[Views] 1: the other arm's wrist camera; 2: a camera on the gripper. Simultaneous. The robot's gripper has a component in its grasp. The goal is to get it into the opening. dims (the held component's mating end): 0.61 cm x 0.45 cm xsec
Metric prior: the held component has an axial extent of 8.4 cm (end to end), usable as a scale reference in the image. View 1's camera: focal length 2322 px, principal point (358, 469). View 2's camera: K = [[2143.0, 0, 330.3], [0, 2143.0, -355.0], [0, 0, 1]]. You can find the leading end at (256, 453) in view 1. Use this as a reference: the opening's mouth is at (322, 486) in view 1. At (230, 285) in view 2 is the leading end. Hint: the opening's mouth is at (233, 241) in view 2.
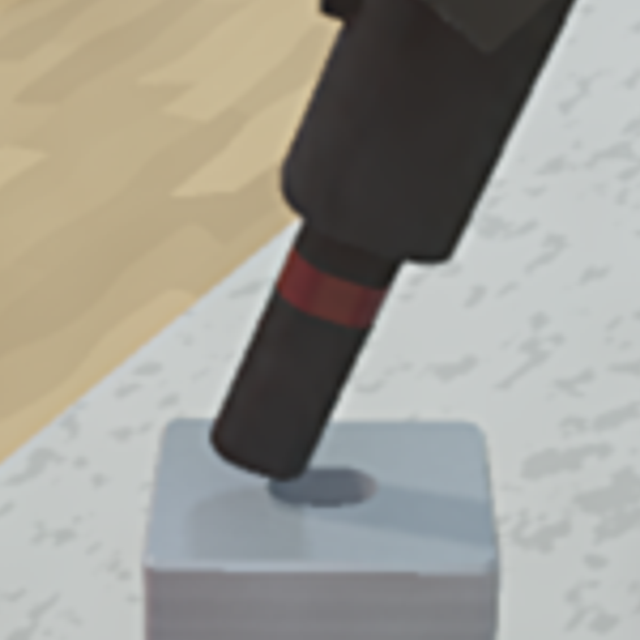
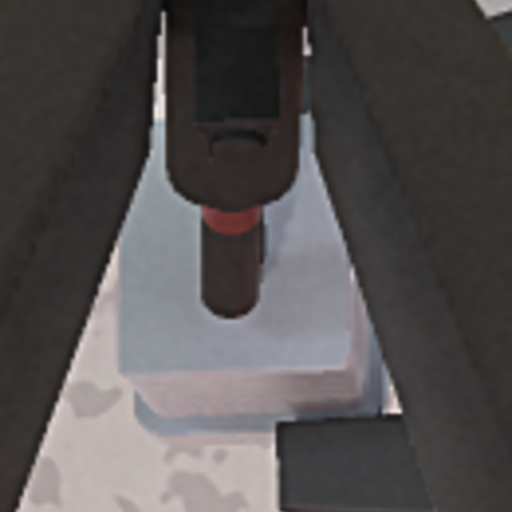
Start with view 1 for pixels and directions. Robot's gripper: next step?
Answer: Tilt the component's tail end 21° to the left and 8° further from the camera, pivoting on its leading end. Move the component 3.8 mm to the right. Then guide it straight in.

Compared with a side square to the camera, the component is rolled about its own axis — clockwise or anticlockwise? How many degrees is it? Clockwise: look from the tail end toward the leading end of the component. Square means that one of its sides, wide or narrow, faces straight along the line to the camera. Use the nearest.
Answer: Anticlockwise, 12°
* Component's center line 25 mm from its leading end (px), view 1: (425, 80)
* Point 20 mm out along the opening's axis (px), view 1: (326, 156)
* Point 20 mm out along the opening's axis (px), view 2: (200, 173)
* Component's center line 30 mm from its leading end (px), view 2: (234, 29)
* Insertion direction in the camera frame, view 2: [0.08, 0.48, 0.88]
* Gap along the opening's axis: 2.0 mm
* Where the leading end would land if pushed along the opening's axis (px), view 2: (233, 290)
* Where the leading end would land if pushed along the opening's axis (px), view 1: (257, 484)

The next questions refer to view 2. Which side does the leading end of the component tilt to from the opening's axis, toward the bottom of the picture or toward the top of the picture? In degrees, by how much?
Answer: Down, 21°

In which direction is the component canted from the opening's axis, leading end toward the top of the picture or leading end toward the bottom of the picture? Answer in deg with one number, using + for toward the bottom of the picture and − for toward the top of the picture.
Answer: 21
